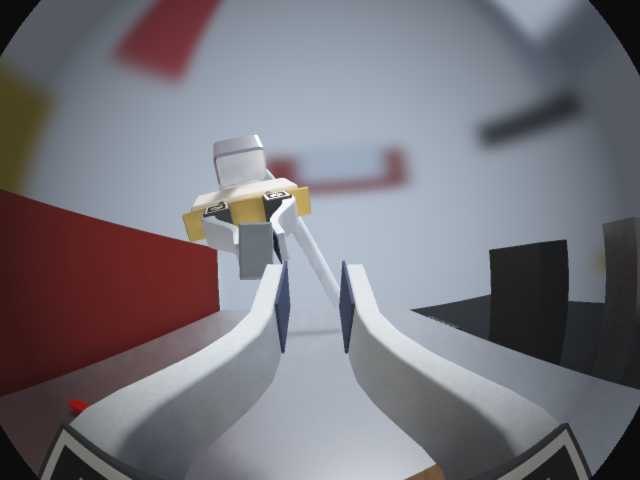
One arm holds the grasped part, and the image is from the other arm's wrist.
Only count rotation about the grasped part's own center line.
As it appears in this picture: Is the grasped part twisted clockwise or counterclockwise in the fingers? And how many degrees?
clockwise, 13°

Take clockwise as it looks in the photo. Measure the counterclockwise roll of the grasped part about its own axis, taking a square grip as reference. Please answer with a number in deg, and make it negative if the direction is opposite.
-13

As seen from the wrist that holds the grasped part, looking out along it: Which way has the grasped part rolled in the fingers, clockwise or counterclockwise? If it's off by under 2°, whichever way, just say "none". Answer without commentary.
counterclockwise

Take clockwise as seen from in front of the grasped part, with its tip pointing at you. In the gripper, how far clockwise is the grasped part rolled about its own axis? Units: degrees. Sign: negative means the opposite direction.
13
